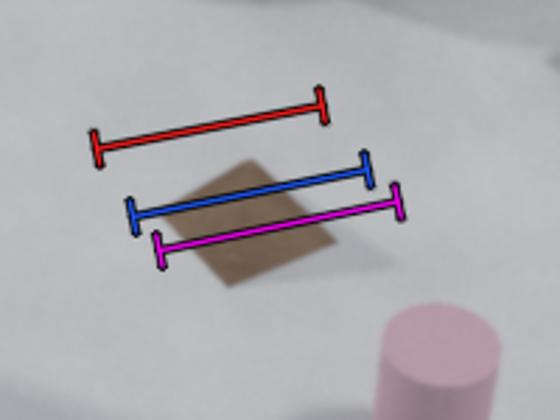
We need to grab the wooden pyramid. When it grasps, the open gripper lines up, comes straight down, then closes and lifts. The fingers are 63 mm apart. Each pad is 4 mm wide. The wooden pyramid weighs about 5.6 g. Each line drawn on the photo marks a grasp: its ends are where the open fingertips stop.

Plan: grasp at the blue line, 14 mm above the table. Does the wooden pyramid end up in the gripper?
No.
